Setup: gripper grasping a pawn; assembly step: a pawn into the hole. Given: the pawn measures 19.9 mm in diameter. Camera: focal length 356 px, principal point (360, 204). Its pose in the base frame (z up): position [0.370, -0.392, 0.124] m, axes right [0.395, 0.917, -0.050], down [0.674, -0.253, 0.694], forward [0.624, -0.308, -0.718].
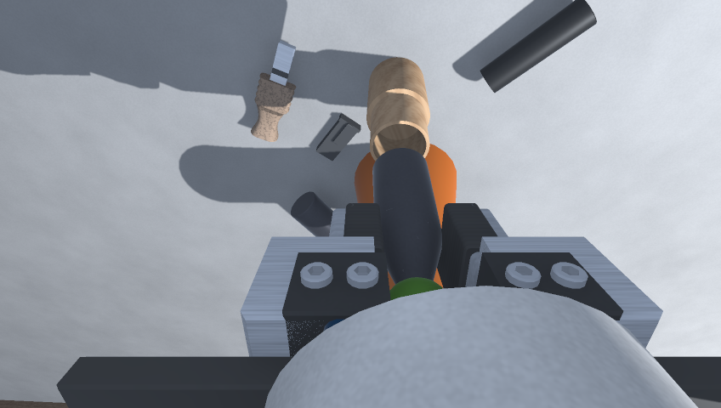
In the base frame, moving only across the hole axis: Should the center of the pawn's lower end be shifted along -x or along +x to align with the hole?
-x
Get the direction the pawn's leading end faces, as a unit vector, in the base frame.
[-0.02, -0.05, -1.00]
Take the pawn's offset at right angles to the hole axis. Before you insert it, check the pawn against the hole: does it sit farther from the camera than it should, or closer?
Farther
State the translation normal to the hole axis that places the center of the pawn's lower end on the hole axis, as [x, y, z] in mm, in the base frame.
[-2.4, 1.0, 0.0]
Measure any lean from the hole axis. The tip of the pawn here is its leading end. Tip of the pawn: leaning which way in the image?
Left
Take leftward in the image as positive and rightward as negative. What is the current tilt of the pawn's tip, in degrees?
3°
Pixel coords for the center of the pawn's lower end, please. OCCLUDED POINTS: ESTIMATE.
(399, 169)
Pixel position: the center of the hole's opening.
(399, 147)
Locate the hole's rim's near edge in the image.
(398, 123)
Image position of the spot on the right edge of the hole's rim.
(426, 145)
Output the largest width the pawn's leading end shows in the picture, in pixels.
52
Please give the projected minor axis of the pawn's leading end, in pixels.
40
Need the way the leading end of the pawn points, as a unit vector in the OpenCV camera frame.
[0.00, -0.70, 0.72]
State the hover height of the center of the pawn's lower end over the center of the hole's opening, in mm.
10.5
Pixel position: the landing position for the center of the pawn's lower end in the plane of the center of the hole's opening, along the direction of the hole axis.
(399, 152)
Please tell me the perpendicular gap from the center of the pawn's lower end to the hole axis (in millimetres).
2.6
